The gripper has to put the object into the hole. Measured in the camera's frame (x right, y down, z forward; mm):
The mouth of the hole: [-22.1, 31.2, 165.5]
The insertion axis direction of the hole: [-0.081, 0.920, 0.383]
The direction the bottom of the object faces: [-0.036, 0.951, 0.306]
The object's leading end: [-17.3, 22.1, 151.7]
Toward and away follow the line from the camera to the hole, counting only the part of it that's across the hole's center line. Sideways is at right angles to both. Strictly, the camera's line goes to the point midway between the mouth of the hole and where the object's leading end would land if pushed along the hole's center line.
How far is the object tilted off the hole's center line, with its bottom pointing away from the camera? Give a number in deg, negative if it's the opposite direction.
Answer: -5
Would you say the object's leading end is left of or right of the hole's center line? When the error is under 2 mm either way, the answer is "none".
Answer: right
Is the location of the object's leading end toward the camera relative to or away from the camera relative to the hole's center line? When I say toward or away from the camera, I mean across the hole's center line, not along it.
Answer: toward
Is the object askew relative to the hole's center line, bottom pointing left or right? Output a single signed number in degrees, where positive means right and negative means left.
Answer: 2
